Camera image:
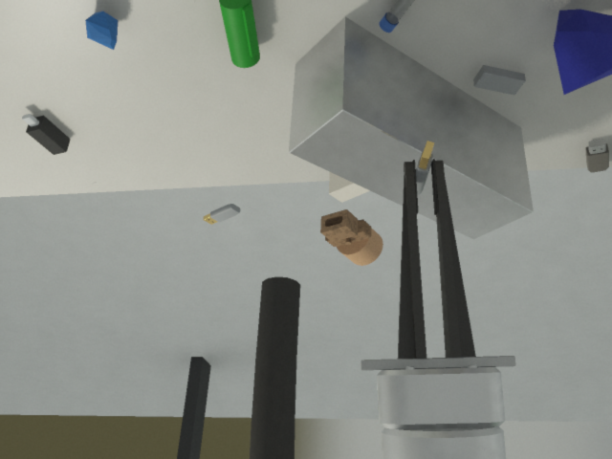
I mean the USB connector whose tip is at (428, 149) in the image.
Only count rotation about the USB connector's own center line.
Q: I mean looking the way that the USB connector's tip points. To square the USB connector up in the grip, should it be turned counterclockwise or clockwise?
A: Clockwise

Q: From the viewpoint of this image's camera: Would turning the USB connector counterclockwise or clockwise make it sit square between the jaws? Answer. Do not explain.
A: Counterclockwise
